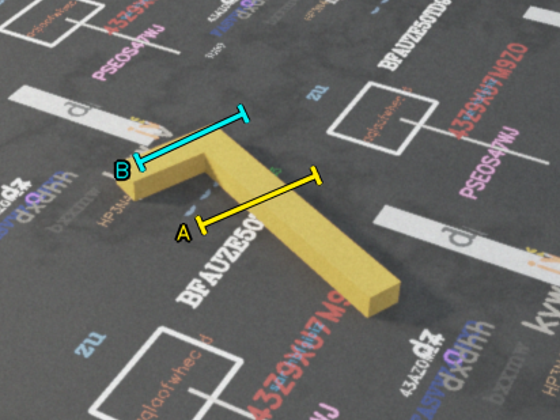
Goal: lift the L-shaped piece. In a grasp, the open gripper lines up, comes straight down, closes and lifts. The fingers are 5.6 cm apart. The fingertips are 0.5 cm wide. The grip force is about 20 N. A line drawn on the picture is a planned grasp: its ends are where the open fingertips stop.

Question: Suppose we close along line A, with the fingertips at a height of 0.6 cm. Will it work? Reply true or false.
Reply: true
